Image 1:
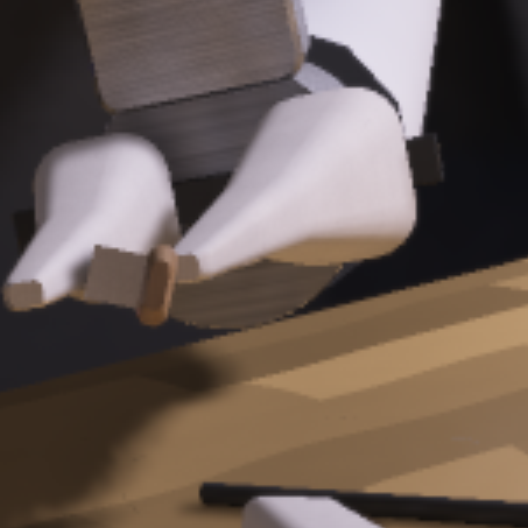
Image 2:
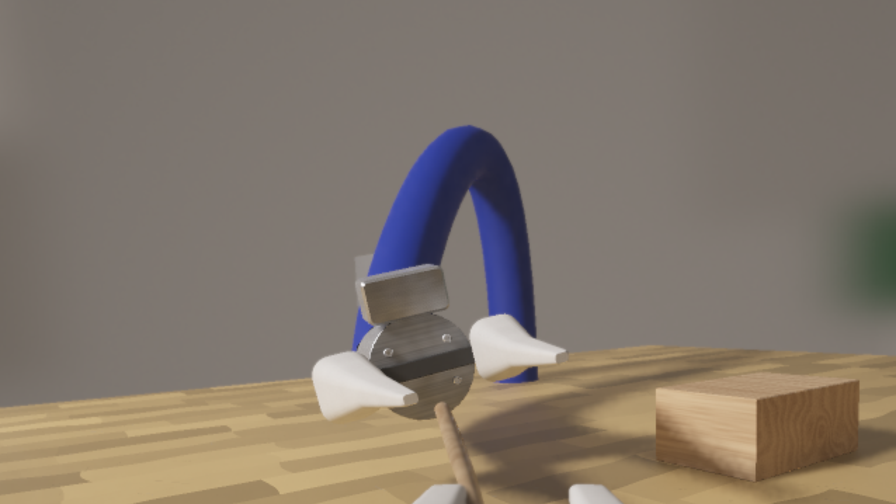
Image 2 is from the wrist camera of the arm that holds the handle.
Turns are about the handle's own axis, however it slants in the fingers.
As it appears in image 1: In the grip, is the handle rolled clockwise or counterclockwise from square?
Clockwise
